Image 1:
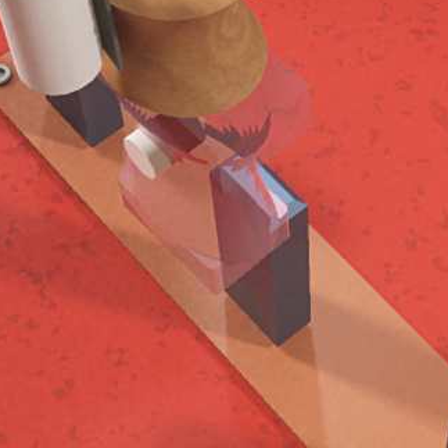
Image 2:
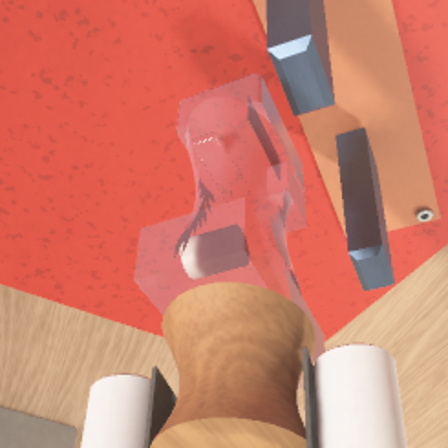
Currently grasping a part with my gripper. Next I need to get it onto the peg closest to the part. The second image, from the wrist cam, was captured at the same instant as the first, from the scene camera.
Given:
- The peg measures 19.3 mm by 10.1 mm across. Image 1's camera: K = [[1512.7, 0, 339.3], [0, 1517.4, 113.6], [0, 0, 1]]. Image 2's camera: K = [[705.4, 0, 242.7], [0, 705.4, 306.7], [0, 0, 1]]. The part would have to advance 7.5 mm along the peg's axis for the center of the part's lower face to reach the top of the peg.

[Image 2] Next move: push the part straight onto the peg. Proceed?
Not yet. Twist the part 2° clockwise, as seen from its tail end. Move the part 13.7 mm right and 7.8 mm towards the camera. Then guide it straight on.
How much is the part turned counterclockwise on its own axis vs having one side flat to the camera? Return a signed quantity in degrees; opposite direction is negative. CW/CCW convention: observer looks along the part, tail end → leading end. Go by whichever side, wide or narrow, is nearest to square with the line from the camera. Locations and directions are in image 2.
24
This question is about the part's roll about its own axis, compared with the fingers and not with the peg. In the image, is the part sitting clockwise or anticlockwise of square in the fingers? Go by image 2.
anticlockwise
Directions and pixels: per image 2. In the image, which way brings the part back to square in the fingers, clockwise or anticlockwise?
clockwise
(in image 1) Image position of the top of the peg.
[257, 183]
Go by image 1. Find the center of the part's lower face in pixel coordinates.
[205, 219]
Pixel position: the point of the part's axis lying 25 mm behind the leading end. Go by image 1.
[194, 147]
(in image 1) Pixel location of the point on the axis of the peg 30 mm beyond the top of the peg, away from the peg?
[251, 98]
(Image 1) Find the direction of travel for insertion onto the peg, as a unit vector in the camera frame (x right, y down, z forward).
[0.00, 0.56, 0.83]
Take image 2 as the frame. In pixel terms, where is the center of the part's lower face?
[243, 135]
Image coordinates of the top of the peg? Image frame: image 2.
[302, 83]
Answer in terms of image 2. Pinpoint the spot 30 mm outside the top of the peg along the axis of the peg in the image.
[309, 176]
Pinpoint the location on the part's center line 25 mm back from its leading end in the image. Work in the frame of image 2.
[242, 214]
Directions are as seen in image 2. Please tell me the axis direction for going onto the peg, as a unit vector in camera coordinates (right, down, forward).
[0.01, -0.80, 0.60]
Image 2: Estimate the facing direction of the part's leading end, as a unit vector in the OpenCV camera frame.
[0.01, -0.79, 0.61]
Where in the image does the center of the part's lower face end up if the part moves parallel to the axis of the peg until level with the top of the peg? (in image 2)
[243, 114]
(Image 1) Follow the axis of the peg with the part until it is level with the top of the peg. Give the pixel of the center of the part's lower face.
[208, 238]
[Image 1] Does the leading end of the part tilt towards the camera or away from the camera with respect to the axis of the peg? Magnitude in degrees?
1° towards
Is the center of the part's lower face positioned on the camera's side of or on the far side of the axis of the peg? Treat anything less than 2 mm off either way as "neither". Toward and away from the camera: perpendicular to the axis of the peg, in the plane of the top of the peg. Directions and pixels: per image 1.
camera's side
